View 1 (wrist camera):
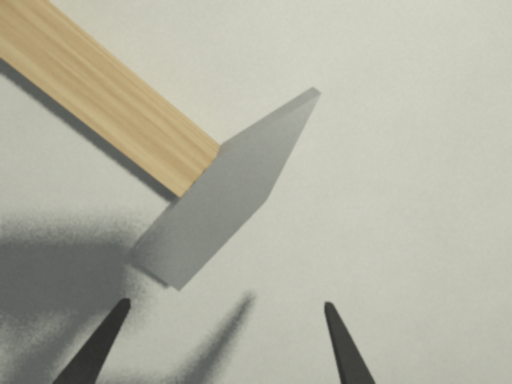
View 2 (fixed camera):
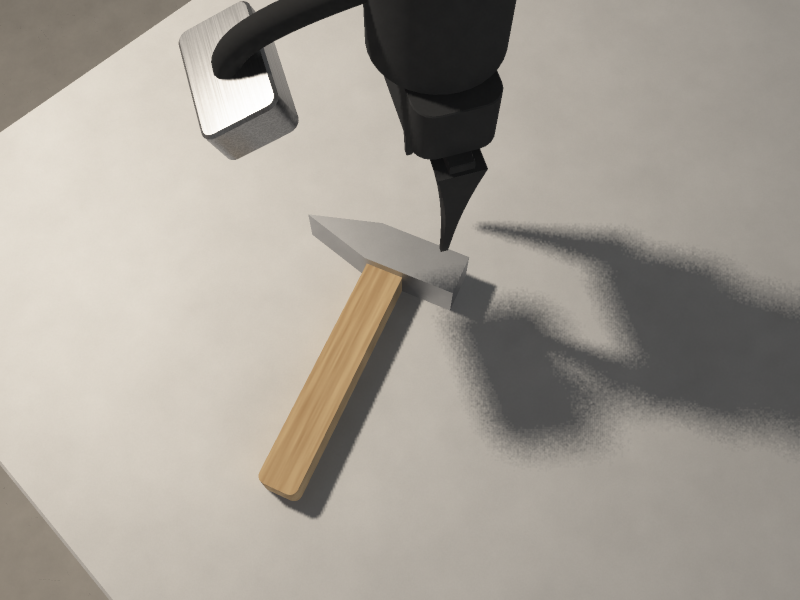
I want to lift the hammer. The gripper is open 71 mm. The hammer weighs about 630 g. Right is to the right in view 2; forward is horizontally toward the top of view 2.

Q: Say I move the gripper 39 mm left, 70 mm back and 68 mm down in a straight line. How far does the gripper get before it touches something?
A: About 65 mm
